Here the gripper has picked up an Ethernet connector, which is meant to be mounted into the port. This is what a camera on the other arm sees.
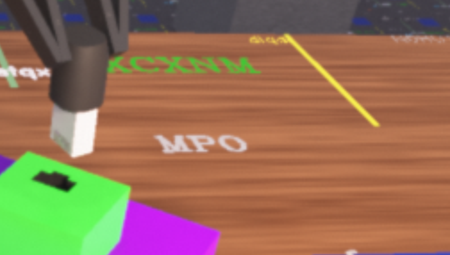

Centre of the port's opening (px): (54, 181)
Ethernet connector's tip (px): (70, 145)
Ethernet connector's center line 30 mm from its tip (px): (81, 51)
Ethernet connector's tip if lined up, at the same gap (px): (60, 142)
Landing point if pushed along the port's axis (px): (63, 184)

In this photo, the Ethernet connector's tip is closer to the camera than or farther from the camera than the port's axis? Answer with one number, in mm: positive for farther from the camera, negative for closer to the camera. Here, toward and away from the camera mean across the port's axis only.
-0.9

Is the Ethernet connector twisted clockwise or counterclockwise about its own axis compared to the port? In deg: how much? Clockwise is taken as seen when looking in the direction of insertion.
Clockwise, 31°

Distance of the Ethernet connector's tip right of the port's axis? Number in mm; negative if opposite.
3.0

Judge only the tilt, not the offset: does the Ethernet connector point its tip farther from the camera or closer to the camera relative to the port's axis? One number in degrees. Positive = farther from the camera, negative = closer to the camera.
5

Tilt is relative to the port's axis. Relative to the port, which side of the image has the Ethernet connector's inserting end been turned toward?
Right
